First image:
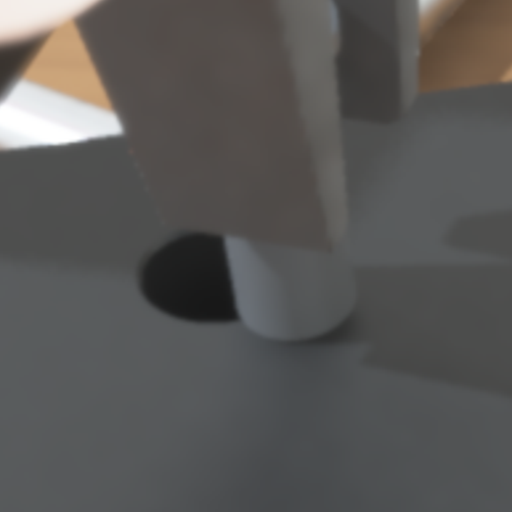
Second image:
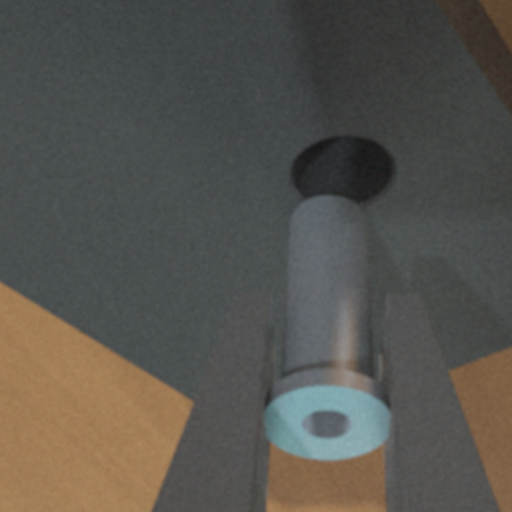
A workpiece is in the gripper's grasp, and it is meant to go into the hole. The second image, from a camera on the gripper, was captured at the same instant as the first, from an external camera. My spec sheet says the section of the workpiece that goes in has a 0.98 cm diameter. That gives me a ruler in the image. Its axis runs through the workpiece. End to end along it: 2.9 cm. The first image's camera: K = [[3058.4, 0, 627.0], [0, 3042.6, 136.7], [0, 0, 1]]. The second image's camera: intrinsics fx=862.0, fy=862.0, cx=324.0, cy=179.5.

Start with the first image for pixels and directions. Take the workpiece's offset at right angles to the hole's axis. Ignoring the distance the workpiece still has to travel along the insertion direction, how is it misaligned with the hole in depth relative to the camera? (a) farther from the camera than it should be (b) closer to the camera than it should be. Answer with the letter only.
b
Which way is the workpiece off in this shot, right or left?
It's off to the right.
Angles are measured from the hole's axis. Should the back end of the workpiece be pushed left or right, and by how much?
Right, 6°
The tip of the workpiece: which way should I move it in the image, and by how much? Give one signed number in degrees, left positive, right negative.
6°
